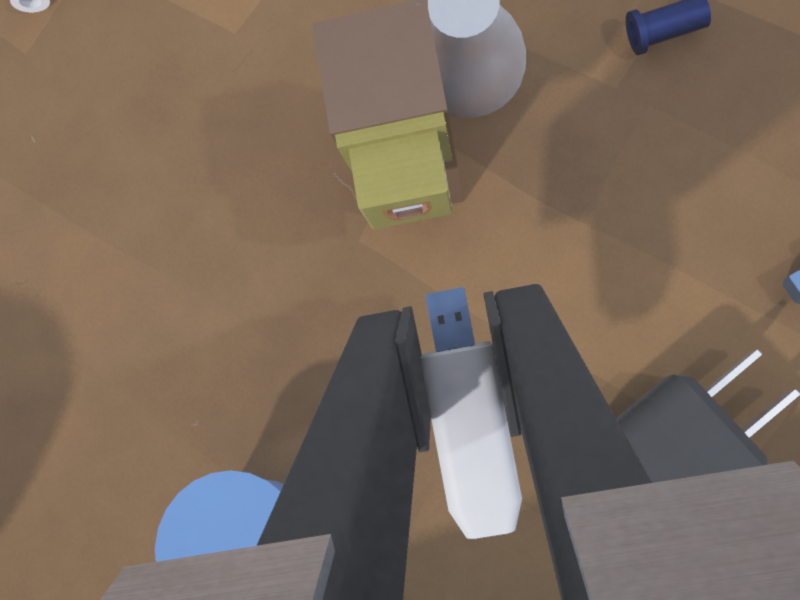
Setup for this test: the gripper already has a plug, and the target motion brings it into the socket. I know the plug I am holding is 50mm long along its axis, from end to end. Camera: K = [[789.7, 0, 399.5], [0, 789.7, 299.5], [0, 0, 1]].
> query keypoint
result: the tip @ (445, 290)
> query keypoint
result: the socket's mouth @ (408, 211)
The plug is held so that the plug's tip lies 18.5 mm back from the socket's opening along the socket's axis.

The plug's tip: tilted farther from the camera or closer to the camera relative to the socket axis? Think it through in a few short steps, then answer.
If it were straight, the plug would be seen about 80° from end-on
It's seen about 88° from end-on
Its rear end leans 88 - 80 = 8° farther from the camera, so its tip points closer to the camera
Answer: closer
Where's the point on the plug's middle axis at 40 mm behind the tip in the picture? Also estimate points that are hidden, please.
(481, 482)
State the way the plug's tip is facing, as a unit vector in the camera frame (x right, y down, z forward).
[-0.18, -0.98, 0.03]
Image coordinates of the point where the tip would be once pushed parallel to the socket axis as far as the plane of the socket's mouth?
(429, 205)
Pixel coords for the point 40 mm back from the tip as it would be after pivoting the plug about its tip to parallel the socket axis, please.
(480, 487)
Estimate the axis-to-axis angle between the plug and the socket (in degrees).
9°
